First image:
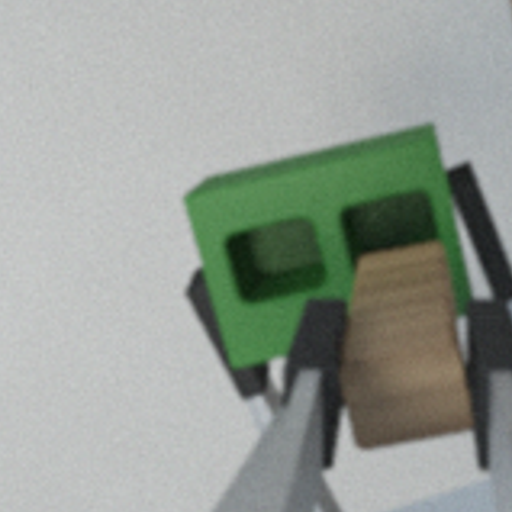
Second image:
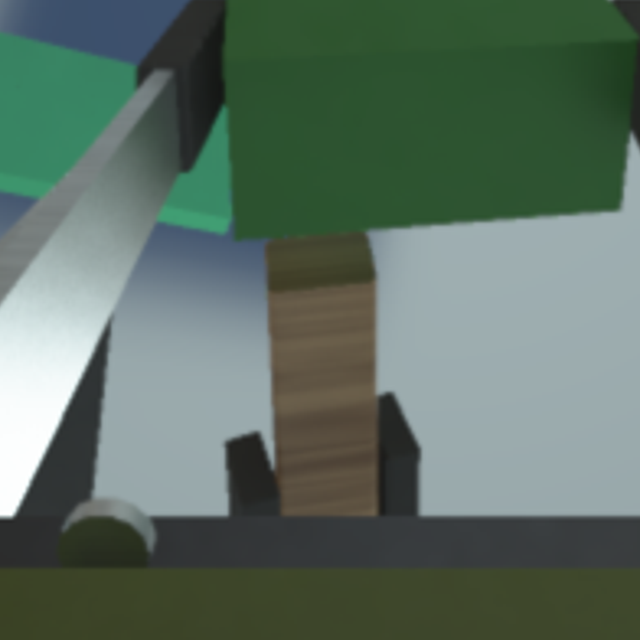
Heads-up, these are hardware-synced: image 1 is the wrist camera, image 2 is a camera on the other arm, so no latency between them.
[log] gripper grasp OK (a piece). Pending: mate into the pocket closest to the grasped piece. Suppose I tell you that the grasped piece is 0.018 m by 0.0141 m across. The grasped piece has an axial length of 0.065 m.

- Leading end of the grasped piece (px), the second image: (319, 259)
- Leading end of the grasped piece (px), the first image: (406, 280)

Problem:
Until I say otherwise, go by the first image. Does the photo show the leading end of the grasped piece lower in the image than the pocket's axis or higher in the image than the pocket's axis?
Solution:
Lower
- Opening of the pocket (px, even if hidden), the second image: (327, 151)
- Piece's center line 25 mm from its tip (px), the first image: (406, 316)
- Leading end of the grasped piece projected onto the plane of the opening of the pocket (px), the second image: (318, 174)

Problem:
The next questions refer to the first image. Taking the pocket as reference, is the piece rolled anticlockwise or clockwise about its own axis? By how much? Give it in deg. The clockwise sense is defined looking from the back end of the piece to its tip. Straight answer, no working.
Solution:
1.9 deg clockwise
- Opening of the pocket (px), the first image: (391, 235)
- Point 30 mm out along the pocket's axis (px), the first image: (389, 269)
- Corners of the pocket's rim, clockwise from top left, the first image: (337, 209), (428, 188), (445, 260), (355, 281)
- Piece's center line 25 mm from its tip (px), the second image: (322, 375)

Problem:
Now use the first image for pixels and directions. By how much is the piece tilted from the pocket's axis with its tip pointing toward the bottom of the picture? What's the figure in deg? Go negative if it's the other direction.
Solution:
0.0
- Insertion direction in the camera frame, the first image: [0.02, -0.25, 0.97]

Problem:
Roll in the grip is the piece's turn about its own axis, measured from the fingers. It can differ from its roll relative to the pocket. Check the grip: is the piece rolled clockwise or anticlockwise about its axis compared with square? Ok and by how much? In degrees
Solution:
11.8 deg anticlockwise
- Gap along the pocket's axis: 16.8 mm

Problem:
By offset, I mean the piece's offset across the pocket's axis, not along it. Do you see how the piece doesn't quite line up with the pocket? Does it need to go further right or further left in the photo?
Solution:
It needs to go further left.

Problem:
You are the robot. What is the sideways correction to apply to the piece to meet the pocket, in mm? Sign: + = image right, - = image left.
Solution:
-3.4 mm
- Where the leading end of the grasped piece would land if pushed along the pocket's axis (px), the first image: (406, 261)
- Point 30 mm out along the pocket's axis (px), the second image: (329, 295)
